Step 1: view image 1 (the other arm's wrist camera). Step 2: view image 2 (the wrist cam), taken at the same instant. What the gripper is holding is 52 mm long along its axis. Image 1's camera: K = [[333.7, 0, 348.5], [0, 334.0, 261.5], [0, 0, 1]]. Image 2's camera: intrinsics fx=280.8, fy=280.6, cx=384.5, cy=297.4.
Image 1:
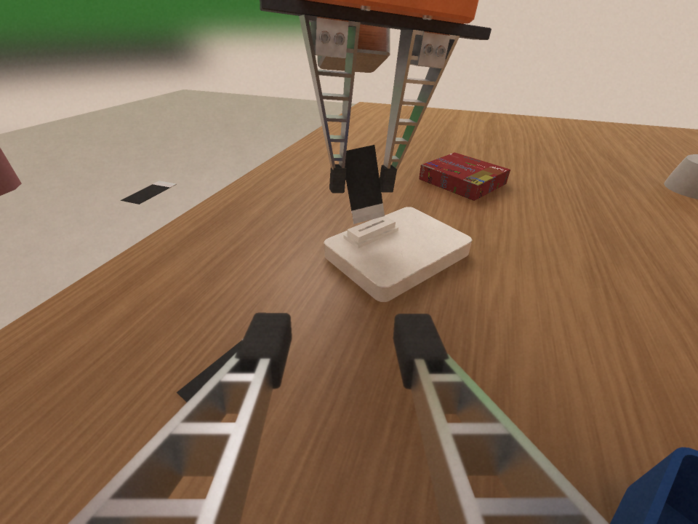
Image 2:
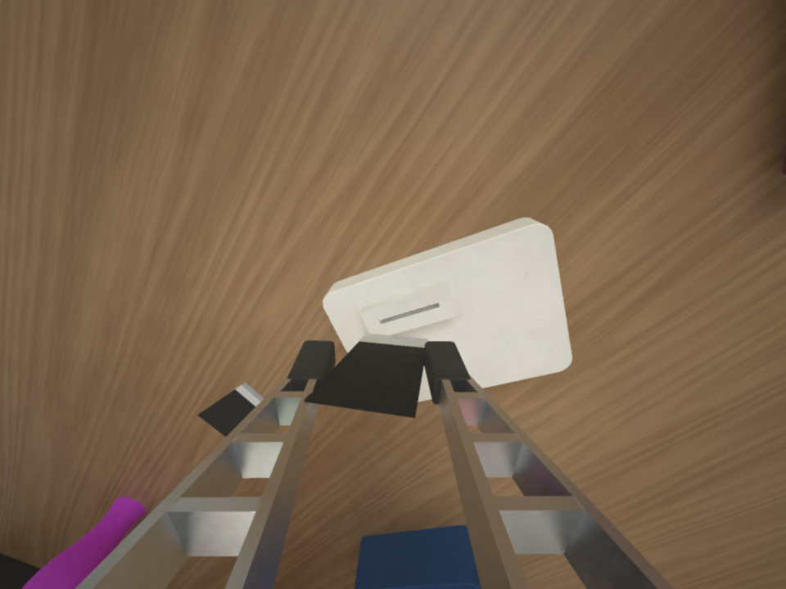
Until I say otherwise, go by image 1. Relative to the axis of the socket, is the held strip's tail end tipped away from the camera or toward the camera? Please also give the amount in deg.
Away, 13°

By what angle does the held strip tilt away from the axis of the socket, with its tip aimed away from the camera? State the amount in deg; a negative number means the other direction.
-13

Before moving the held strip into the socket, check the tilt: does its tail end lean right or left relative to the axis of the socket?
Left

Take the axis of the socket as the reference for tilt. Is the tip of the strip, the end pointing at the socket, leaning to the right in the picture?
Yes

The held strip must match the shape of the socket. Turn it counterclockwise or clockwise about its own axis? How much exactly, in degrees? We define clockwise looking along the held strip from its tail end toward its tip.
Counterclockwise, 21°

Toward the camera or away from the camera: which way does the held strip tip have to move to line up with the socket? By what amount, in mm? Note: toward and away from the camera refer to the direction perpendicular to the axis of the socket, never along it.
Away, 6.6 mm
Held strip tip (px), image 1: [369, 219]
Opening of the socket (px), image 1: [371, 225]
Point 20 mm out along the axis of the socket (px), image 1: [373, 202]
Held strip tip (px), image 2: [396, 336]
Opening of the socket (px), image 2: [408, 314]
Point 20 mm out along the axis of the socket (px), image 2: [407, 342]
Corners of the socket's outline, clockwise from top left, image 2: [378, 321], [438, 303], [439, 307], [380, 324]
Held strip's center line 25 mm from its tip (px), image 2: [383, 361]
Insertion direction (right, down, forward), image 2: [0.10, -0.43, 0.90]
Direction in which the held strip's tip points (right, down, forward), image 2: [0.20, -0.16, 0.97]
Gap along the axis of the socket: 8.7 mm
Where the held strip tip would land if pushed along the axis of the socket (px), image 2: [397, 325]
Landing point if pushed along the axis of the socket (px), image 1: [368, 229]
